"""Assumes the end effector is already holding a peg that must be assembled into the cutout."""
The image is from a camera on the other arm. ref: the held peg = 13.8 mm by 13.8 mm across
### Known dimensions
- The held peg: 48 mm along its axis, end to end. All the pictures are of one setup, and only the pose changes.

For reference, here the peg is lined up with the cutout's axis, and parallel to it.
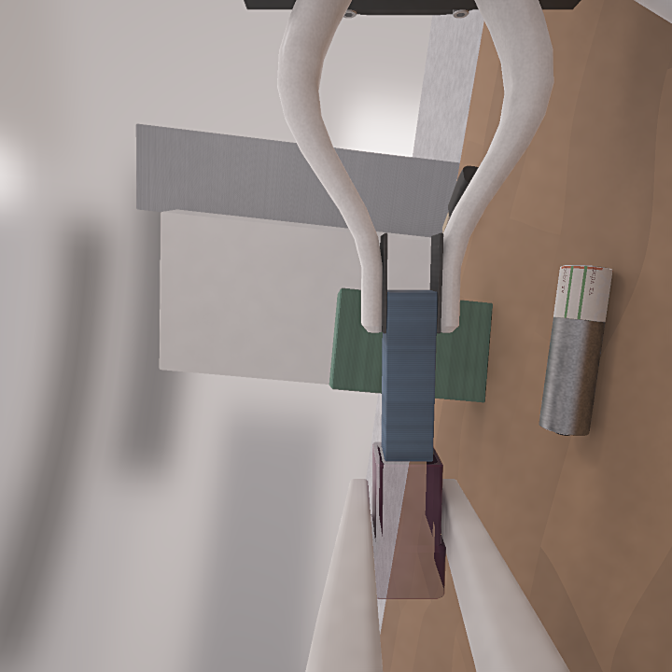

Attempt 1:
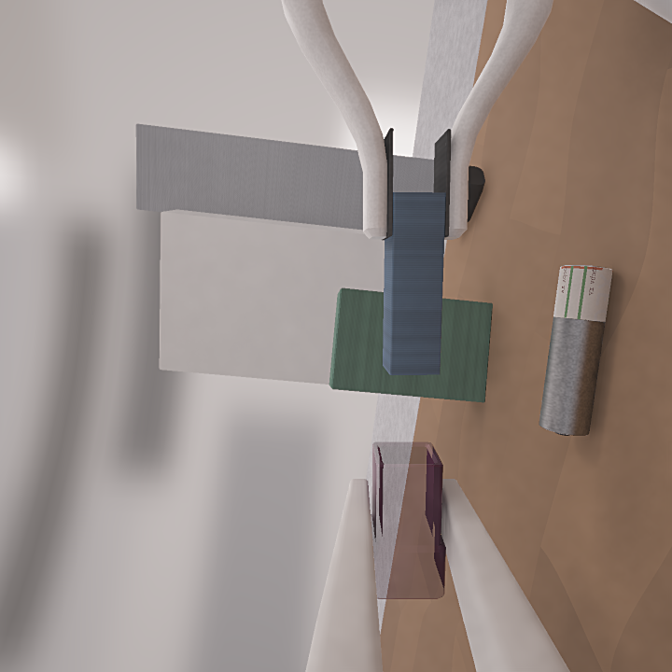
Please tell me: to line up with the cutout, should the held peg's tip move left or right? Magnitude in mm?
left, 0.7 mm
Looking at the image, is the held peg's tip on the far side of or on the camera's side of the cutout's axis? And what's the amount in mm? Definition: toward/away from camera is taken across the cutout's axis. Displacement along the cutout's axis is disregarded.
camera's side, 3.1 mm
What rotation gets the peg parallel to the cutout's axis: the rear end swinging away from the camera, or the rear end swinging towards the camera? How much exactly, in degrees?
0°
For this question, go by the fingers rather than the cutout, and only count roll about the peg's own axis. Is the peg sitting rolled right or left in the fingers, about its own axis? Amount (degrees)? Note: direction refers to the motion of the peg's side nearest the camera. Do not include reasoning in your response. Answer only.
0°
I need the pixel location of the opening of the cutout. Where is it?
[406, 452]

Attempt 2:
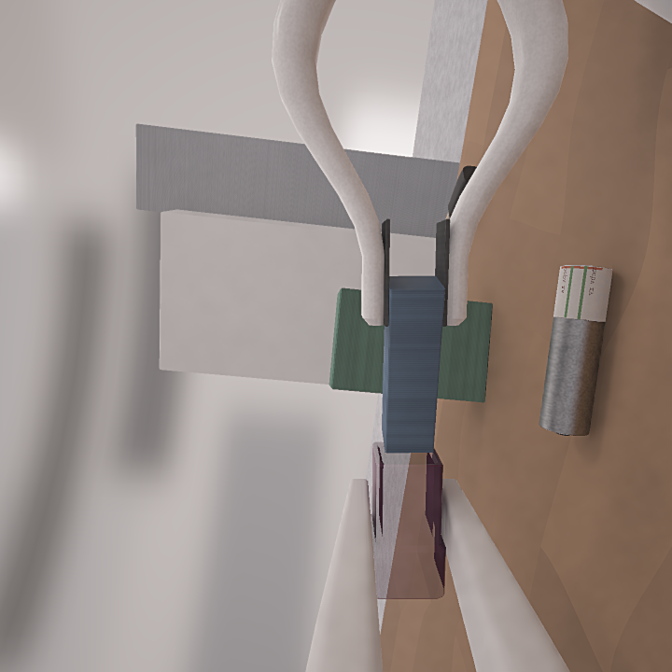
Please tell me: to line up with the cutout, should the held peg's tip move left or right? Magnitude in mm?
left, 0.1 mm
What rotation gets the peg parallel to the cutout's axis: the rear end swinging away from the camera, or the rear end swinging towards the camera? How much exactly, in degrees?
away, 13°
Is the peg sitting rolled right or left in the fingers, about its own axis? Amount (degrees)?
0°
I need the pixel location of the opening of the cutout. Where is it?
[406, 452]

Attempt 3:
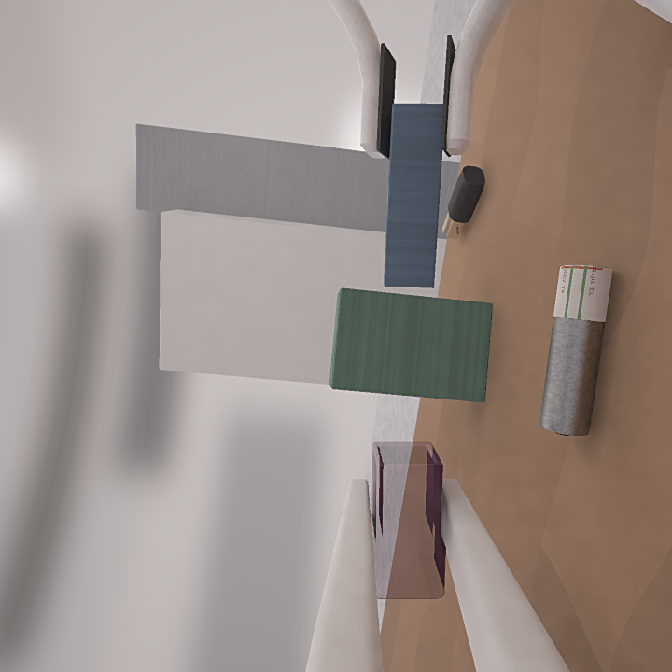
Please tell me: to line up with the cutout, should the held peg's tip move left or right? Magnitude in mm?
right, 0.5 mm
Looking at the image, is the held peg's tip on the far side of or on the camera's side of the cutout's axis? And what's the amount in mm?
far side, 2.7 mm
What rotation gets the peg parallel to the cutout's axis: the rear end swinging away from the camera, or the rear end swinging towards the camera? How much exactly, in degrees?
0°
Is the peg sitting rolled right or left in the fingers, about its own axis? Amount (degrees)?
right, 16°
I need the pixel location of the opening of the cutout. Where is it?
[406, 452]

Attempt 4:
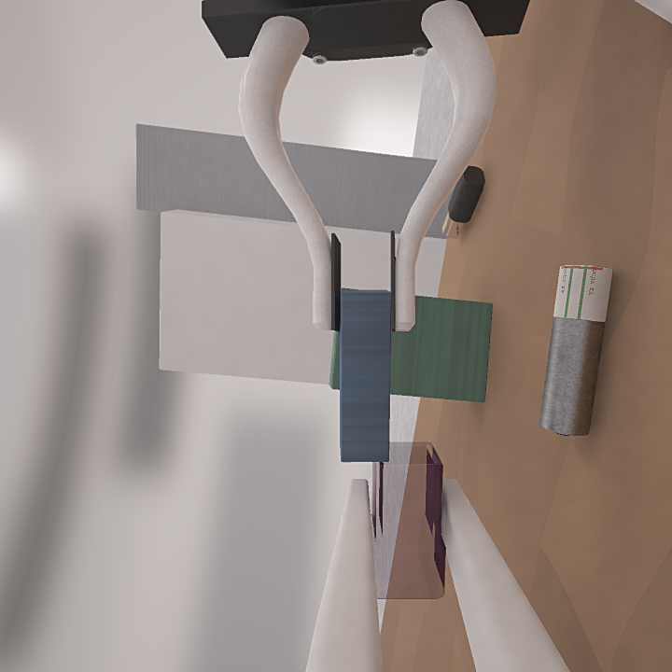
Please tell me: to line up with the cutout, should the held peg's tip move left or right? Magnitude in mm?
right, 12.6 mm
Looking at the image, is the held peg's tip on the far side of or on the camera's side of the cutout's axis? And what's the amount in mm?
camera's side, 1.7 mm
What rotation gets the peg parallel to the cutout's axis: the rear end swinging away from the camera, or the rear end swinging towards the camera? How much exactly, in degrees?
0°
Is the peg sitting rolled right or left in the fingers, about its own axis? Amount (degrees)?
right, 9°
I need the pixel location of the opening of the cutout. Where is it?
[406, 452]

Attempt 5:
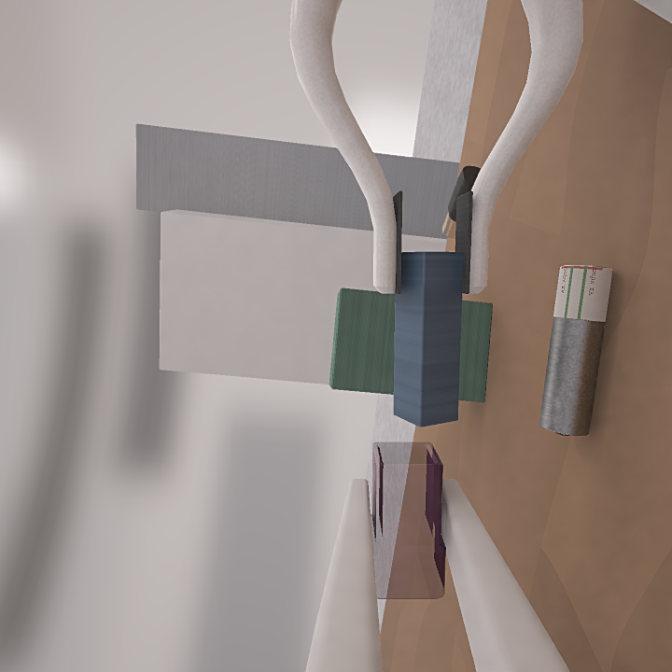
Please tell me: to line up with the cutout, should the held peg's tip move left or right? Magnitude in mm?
left, 5.3 mm
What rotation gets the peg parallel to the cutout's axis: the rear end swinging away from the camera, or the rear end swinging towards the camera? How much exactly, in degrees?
0°
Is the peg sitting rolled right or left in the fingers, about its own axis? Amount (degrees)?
right, 26°
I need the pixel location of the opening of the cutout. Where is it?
[406, 452]

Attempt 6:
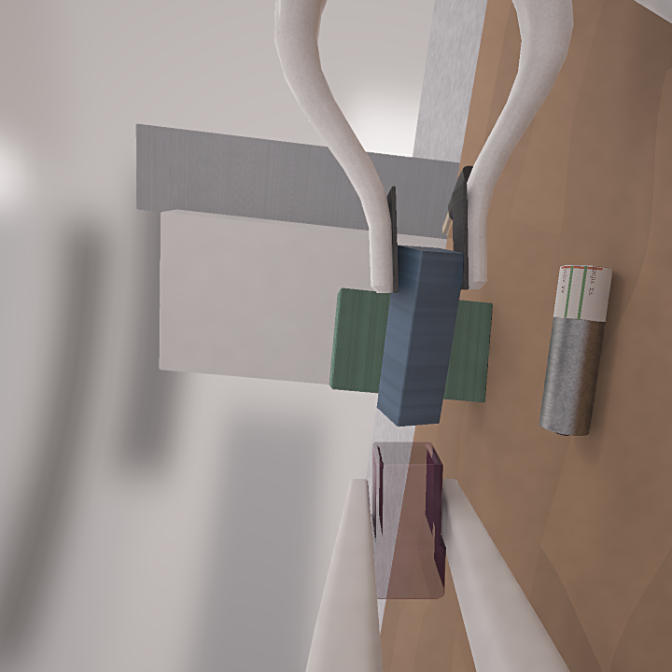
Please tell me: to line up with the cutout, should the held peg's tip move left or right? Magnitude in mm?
left, 0.2 mm
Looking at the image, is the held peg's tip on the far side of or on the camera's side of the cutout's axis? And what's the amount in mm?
camera's side, 1.7 mm
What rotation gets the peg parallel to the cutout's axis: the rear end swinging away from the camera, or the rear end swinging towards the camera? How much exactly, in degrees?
away, 6°
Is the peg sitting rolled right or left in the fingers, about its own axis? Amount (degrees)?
right, 21°
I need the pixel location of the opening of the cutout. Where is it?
[406, 452]

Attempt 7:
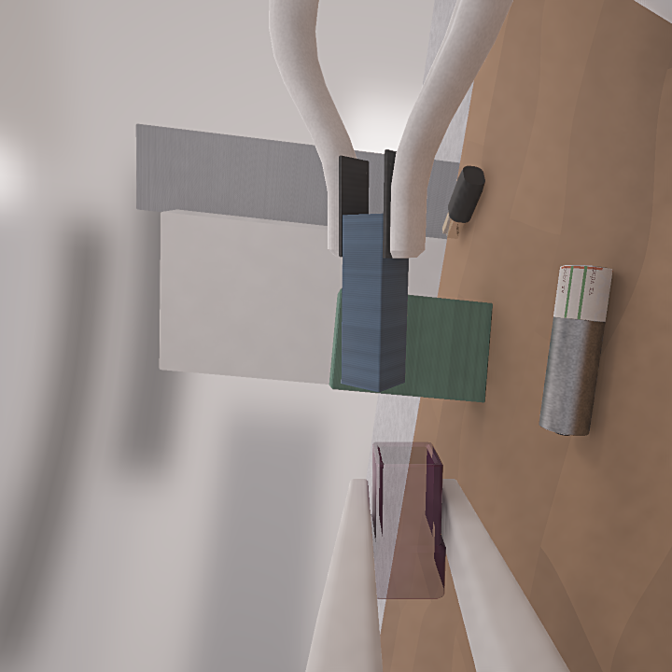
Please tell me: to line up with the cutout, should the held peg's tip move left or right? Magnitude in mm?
right, 9.9 mm
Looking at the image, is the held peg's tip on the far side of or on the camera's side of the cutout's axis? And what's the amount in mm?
far side, 0.1 mm
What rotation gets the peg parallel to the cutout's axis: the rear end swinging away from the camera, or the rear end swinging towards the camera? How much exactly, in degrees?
away, 2°
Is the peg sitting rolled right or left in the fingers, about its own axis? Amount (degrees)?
0°
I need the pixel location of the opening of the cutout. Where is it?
[406, 452]
